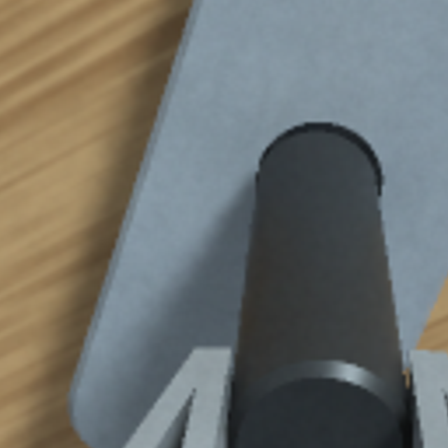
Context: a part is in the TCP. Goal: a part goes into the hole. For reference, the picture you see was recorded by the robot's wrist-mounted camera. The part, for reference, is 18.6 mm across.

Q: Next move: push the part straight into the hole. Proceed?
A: Yes. It's lined up and straight, so guide it straight in.
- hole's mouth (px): [319, 181]
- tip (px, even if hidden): [316, 185]
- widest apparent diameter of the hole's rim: 127 px
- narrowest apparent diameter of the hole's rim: 117 px
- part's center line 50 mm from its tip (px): [318, 356]
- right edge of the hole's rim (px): [382, 182]
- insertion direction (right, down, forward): [0.00, -0.35, 0.94]
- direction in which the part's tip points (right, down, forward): [0.00, -0.35, 0.94]
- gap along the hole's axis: 1 mm
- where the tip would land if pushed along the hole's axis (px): [316, 181]
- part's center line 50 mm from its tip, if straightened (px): [315, 356]
